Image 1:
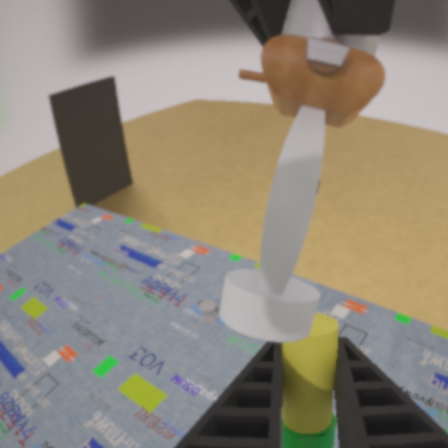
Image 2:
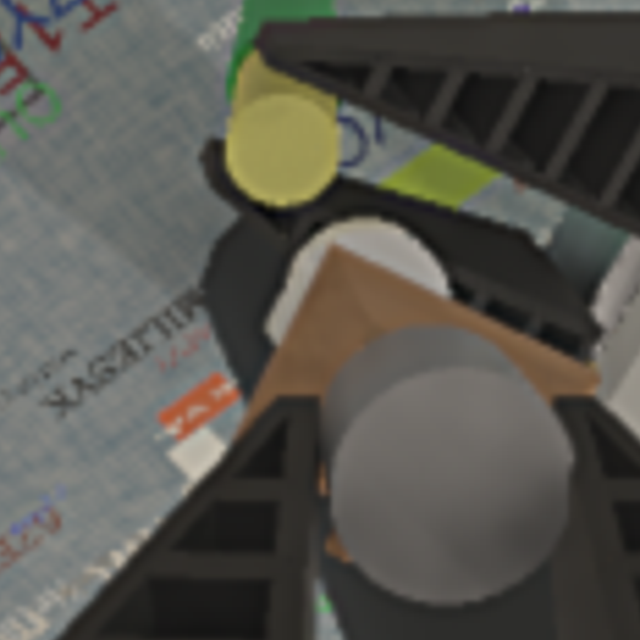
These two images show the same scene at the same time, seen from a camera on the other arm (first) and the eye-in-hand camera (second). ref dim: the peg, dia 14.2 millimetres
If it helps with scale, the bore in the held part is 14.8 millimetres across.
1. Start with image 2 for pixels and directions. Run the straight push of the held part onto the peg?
No. Swing the held part's tail end 3 deg left and 12 deg to the far side, pivoting on its leading end. Shift the held part 9 mm left and 17 mm to the near side. Then guide it straight on.
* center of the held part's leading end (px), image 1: (264, 321)
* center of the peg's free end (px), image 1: (310, 323)
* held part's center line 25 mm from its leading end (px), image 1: (291, 201)
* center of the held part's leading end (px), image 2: (363, 297)
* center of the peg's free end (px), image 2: (282, 150)
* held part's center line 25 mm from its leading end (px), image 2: (386, 345)
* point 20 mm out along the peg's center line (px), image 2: (280, 205)
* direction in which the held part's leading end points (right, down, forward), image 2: [-0.10, -0.21, 0.97]
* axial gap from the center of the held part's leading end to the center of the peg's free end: 7 mm
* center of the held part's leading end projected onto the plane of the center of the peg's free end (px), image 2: (360, 273)
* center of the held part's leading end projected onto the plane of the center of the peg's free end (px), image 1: (265, 353)
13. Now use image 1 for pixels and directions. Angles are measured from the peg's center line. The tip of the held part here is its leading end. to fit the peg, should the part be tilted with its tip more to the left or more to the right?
right
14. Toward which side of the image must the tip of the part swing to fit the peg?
Right
